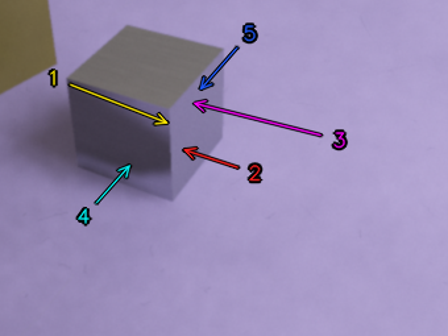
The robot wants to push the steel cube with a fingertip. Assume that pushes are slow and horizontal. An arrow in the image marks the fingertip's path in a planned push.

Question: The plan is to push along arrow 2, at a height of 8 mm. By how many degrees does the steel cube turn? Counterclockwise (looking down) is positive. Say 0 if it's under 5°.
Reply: 0
